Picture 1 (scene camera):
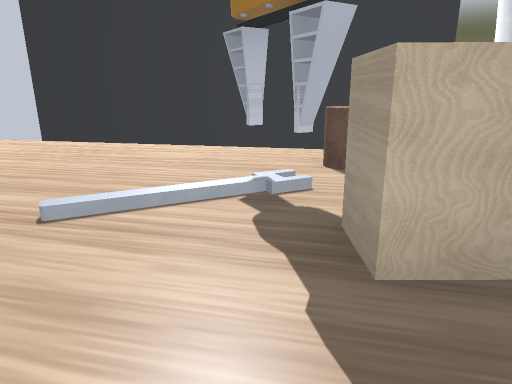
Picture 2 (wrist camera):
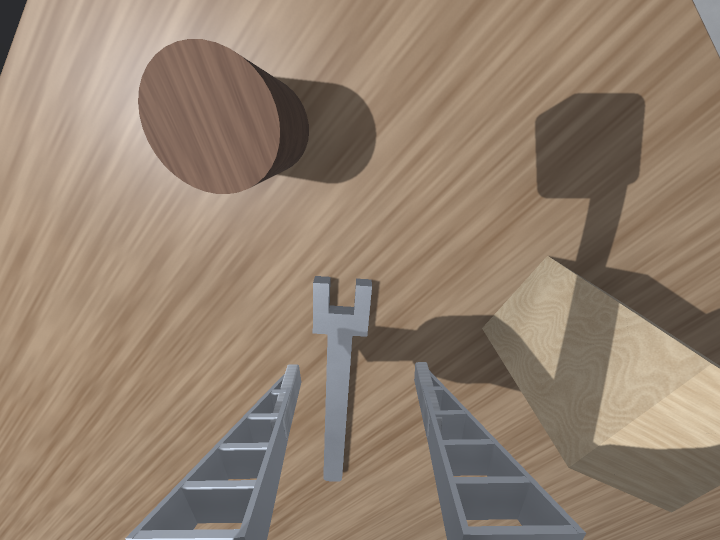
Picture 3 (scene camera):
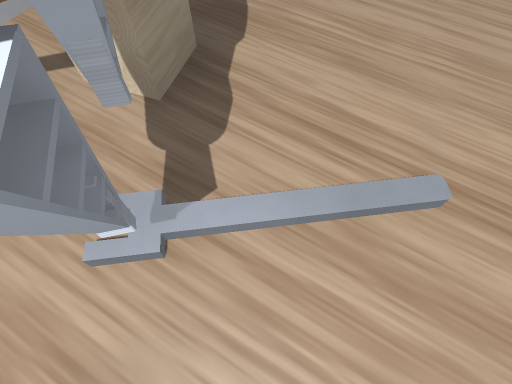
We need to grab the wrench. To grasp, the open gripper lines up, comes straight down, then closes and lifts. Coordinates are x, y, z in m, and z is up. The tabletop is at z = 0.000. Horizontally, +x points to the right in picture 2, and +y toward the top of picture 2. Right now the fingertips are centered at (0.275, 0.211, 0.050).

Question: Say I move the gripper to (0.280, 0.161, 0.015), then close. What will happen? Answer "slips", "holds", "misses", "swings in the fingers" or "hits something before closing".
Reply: misses

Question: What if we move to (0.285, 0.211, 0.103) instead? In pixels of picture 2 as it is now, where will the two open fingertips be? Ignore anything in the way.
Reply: (301, 479) and (465, 476)

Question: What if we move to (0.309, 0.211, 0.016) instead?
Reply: (364, 333) and (460, 331)

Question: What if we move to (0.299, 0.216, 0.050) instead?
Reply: (345, 366) and (461, 363)

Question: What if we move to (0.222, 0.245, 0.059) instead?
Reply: (173, 329) and (305, 326)

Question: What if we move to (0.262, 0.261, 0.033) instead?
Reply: (272, 273) and (390, 271)

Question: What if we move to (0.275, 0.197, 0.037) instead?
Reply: (306, 375) and (409, 373)

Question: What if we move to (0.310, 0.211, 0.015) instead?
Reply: (366, 332) and (461, 330)
